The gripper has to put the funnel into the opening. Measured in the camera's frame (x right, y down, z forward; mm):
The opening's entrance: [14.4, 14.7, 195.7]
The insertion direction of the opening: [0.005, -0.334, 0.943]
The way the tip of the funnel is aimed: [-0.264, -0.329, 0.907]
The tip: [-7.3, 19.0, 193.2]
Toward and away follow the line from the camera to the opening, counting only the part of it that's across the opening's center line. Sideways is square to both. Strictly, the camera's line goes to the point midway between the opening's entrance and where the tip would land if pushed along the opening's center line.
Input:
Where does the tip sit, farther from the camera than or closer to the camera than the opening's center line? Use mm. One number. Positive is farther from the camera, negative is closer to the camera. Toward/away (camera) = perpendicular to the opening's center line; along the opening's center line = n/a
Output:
2.5
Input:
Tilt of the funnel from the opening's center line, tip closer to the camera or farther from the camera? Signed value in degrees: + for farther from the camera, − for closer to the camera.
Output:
-1
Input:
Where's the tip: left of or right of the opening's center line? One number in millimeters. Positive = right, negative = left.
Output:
-21.8
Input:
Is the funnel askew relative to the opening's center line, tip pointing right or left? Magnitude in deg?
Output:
16 degrees left
